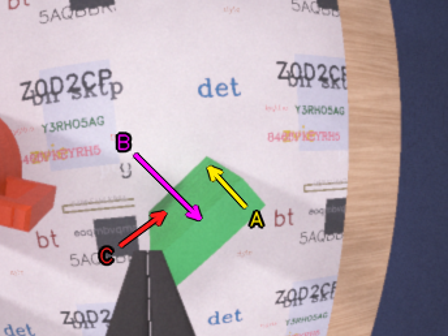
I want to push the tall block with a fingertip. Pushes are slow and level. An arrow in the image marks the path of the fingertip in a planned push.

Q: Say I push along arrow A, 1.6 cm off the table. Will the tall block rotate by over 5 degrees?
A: Yes.
